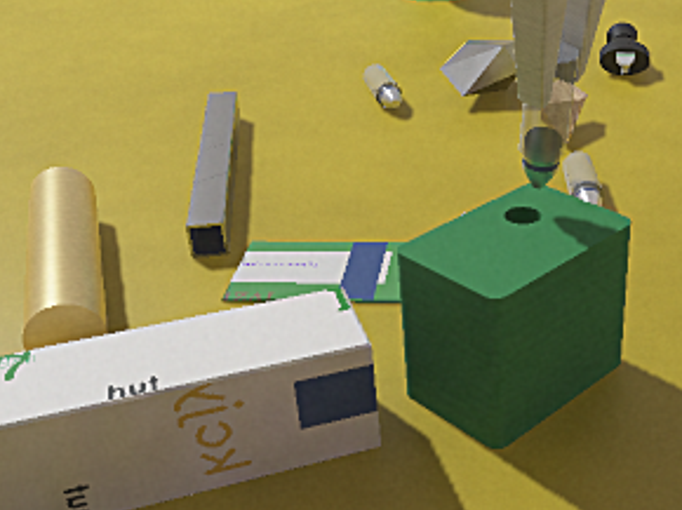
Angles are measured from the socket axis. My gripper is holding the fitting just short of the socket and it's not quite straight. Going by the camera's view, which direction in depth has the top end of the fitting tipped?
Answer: Toward the camera
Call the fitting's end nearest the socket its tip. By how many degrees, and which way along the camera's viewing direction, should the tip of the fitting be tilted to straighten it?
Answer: 9° toward the camera
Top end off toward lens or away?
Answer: toward
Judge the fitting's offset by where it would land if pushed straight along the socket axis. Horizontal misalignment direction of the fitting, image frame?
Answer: right
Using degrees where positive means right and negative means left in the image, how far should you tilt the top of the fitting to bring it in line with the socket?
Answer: -5°
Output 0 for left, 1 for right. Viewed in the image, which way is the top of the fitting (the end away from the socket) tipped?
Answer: 1
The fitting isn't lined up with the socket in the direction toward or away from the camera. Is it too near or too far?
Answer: Too far
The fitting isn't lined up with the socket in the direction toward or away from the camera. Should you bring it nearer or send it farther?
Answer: Nearer
